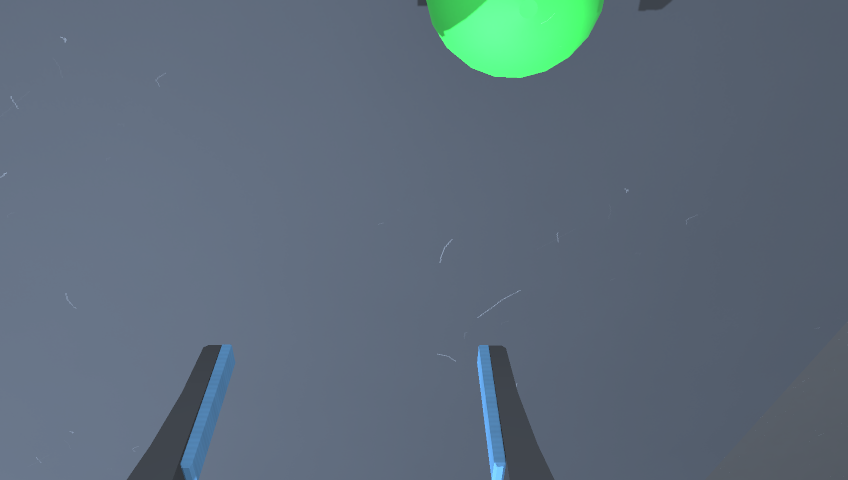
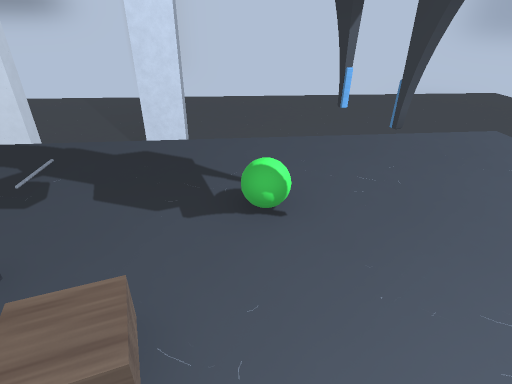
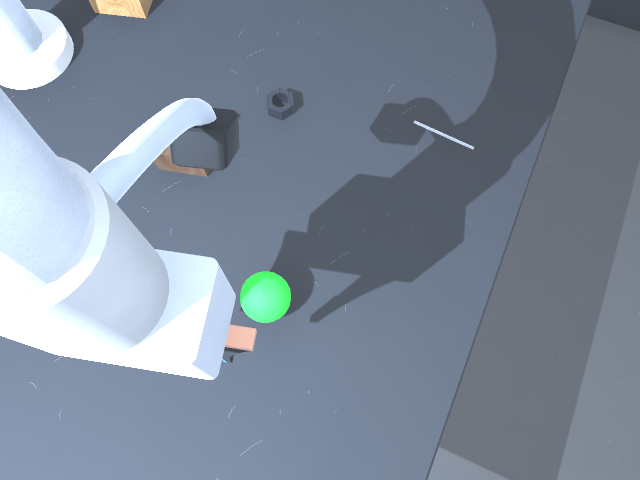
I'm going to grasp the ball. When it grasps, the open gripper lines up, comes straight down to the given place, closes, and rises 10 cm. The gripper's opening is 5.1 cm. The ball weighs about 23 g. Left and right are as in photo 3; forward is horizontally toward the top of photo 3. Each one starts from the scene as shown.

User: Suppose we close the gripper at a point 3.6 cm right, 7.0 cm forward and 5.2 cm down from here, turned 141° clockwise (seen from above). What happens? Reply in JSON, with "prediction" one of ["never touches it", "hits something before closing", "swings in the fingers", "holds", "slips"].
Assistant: {"prediction": "slips"}

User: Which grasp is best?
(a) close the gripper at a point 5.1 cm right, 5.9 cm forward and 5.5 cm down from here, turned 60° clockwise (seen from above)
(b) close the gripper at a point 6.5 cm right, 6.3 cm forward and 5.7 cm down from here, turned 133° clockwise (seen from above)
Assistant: (a)

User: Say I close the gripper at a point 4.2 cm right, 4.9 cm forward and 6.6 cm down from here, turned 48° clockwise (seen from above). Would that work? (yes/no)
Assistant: yes

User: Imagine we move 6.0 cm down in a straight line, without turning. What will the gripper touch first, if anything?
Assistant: Nothing

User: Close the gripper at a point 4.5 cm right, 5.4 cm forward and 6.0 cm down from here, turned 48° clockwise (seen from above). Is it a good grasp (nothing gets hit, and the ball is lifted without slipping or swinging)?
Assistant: Yes.

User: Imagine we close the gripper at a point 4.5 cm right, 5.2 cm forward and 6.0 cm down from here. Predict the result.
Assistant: It's held firmly, and lifts cleanly.
